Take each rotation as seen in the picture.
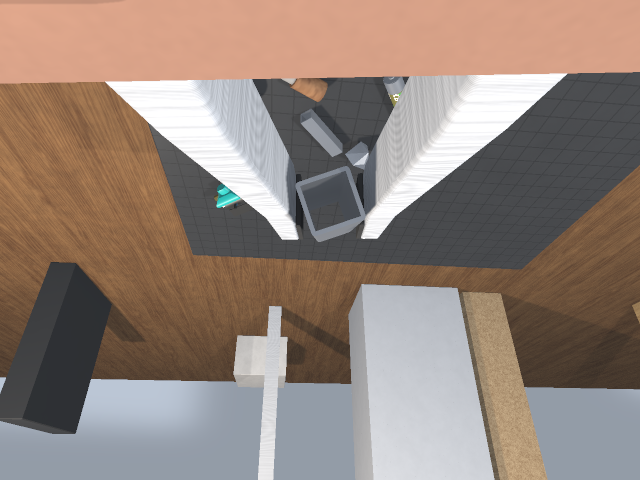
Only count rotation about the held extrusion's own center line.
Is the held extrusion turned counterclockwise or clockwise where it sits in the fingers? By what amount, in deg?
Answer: counterclockwise, 18°
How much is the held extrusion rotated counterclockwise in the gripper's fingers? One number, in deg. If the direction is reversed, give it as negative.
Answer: 18
